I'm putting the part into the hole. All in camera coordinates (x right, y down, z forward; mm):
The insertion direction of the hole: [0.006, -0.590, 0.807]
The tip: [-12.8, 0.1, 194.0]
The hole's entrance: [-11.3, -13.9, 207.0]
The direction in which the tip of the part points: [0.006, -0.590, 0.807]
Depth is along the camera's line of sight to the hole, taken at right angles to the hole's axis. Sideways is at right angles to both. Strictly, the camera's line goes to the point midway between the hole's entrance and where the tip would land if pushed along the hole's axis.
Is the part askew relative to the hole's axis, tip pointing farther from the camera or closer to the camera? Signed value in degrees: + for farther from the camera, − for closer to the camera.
0
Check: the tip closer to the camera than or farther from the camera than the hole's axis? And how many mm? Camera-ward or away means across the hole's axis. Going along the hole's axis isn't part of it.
Farther, 3.7 mm
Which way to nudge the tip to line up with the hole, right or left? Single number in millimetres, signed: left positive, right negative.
-1.0
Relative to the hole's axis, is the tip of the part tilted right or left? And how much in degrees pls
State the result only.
0°
